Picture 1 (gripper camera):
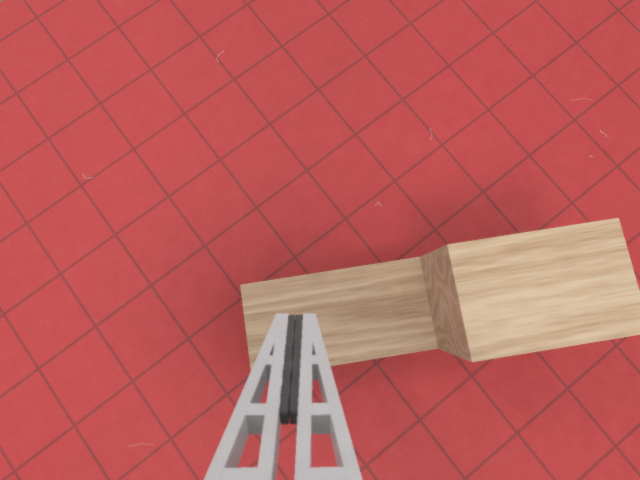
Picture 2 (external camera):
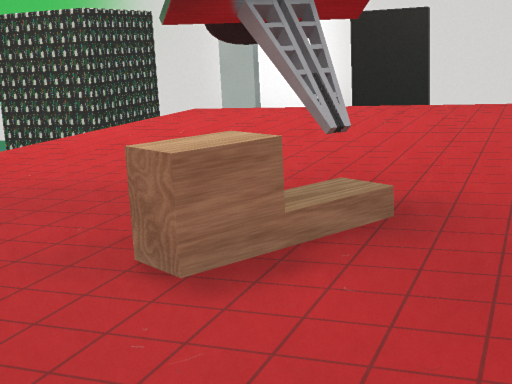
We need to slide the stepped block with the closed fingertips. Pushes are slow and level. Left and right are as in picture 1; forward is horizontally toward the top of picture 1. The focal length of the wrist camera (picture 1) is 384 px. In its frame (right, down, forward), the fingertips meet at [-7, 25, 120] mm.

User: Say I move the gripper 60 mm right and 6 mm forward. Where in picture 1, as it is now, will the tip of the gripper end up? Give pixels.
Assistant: [486, 299]

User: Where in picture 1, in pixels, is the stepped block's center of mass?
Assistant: [454, 298]

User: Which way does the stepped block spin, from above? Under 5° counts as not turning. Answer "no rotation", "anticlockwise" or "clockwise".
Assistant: no rotation
